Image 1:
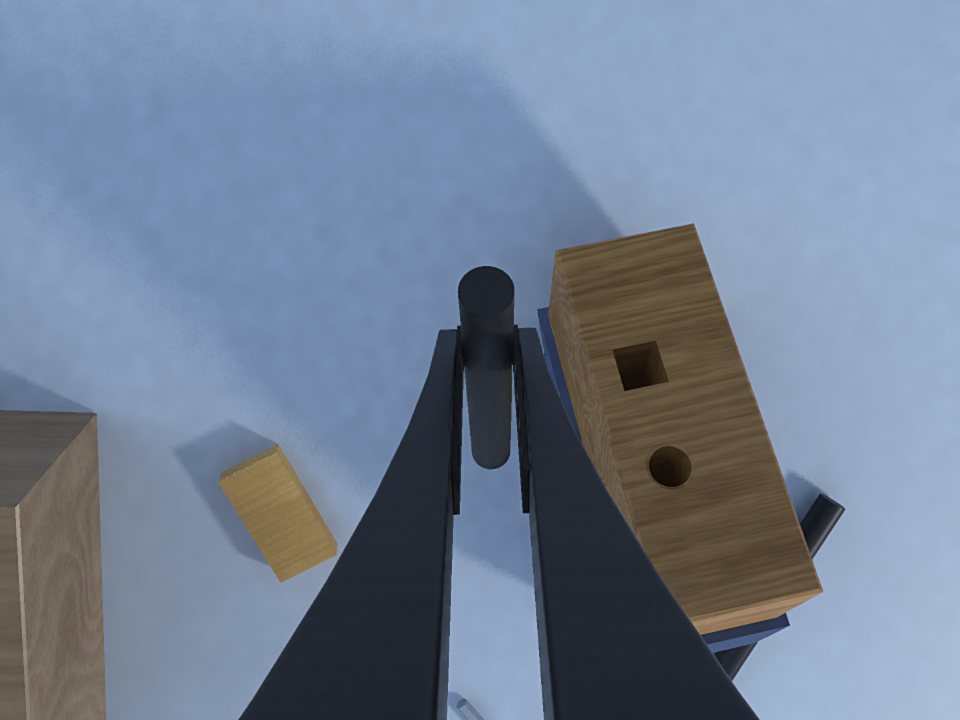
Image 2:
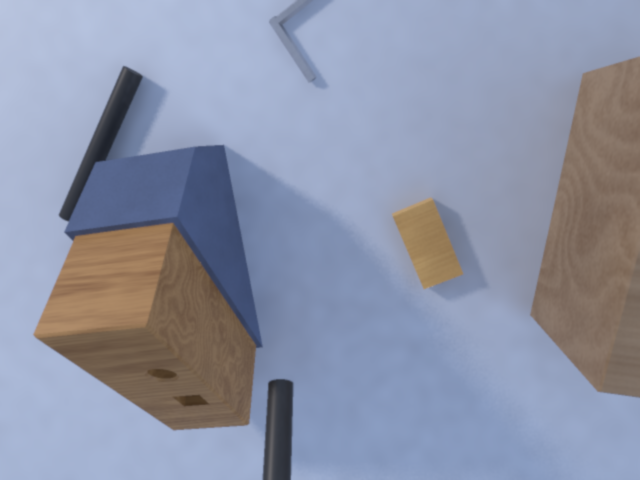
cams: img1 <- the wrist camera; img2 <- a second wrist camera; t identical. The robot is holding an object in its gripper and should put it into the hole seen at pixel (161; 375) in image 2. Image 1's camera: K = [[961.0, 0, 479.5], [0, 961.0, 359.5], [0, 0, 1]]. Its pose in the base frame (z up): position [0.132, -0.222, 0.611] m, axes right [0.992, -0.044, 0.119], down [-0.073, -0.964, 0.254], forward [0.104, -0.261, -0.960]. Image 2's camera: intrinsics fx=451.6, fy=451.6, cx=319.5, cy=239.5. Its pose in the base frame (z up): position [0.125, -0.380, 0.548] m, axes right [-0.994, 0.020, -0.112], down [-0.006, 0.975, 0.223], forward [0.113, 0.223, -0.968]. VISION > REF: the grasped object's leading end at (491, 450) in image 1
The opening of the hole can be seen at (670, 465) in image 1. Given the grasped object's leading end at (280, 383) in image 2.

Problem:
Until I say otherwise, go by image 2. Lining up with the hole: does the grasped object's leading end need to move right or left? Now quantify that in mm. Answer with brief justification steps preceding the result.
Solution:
Leading end at (280, 383), hole at (161, 375)
Gap along the axis ≈ 1.4 mm
Pushed straight in, it lands at (281, 379)
Its miss has a component of 119.0 px right
Scale that way ≈ 2.99 px/mm
Offset = 119.0 / 2.99 = 39.8 mm
Answer: left, 39.8 mm
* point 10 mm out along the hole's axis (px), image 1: (678, 451)
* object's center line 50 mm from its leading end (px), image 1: (488, 358)
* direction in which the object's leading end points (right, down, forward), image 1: [0.02, 0.41, 0.91]
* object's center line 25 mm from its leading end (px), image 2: (277, 463)
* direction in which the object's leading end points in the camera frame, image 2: [-0.01, -0.79, 0.61]
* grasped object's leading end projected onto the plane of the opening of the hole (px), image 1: (491, 452)
